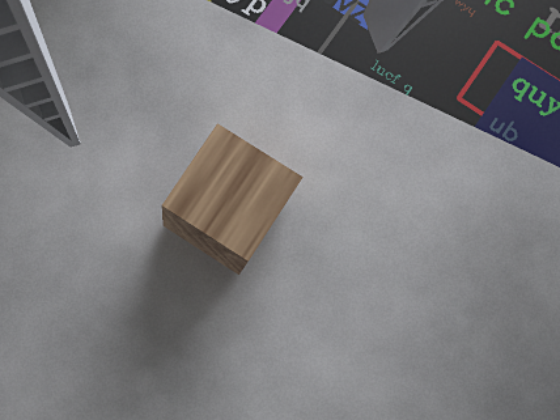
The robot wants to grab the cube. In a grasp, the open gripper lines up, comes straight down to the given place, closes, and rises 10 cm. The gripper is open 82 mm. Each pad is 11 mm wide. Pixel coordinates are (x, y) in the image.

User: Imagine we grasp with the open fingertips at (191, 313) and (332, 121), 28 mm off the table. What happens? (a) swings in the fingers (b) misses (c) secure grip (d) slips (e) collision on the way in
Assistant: c
